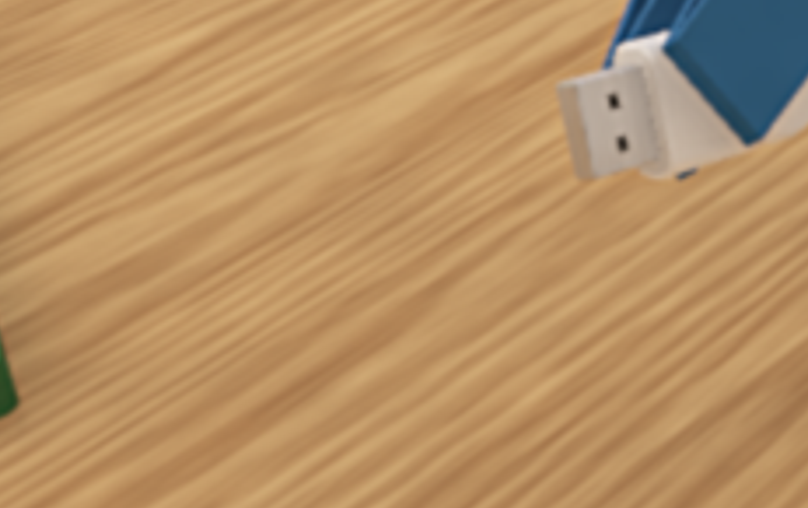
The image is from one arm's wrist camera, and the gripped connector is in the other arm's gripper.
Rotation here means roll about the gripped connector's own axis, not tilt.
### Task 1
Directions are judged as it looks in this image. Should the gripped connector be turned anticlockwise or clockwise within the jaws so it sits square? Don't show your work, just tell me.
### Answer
Anticlockwise
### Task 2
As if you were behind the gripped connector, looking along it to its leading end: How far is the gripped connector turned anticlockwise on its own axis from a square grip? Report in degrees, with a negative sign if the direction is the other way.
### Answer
17
